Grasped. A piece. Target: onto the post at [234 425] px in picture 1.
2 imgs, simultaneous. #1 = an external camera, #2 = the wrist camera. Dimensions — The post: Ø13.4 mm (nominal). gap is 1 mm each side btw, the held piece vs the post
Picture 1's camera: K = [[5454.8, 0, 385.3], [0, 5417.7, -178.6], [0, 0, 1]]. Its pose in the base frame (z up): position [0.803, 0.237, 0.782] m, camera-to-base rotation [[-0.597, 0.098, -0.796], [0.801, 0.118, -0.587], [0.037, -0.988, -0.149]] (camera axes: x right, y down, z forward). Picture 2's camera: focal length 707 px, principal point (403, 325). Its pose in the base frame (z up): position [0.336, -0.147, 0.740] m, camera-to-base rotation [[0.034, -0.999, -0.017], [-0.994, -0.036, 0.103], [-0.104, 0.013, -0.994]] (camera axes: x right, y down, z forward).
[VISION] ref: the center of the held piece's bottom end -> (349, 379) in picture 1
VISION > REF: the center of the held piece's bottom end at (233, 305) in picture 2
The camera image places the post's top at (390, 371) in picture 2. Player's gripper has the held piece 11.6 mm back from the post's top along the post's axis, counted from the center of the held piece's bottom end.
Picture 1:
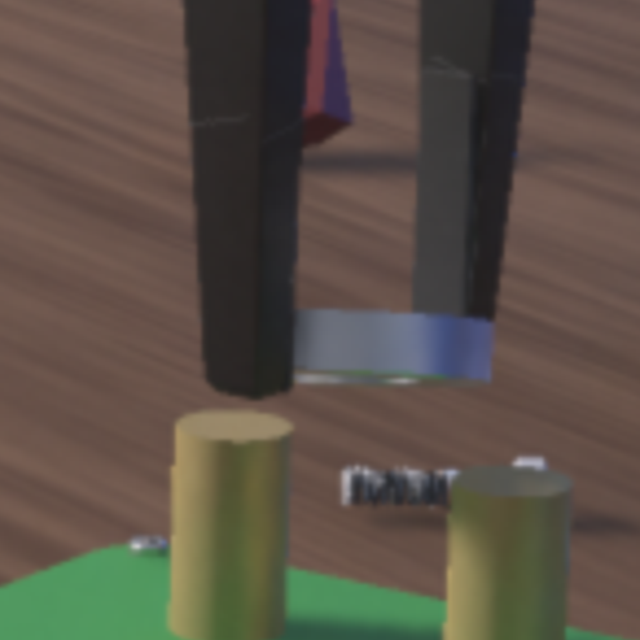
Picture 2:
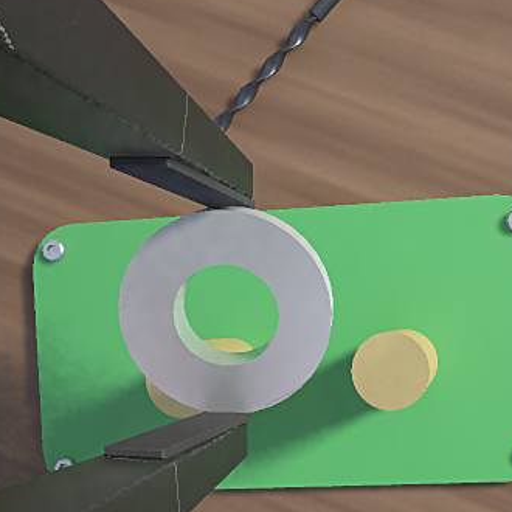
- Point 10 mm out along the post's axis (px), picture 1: (237, 340)
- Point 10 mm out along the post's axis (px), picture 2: (382, 376)
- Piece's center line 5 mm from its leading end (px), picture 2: (228, 313)
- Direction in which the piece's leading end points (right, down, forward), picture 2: [-0.07, -0.25, 0.96]
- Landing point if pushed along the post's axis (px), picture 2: (256, 306)
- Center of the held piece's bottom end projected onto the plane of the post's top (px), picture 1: (345, 482)

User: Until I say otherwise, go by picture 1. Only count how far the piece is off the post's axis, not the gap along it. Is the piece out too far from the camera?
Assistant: No

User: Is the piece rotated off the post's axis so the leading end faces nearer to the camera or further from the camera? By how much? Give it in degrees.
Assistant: 17° nearer

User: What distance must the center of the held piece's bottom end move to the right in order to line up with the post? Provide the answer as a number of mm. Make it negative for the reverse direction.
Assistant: -13

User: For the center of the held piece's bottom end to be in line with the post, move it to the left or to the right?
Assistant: Left
